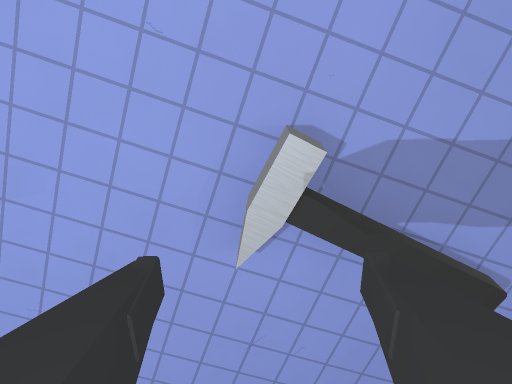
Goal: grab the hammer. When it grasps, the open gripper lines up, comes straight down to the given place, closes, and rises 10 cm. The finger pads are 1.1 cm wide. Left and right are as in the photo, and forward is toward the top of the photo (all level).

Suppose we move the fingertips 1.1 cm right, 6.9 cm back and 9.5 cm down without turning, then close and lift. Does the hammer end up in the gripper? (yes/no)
no

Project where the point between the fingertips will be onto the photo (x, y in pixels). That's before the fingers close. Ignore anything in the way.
[277, 274]
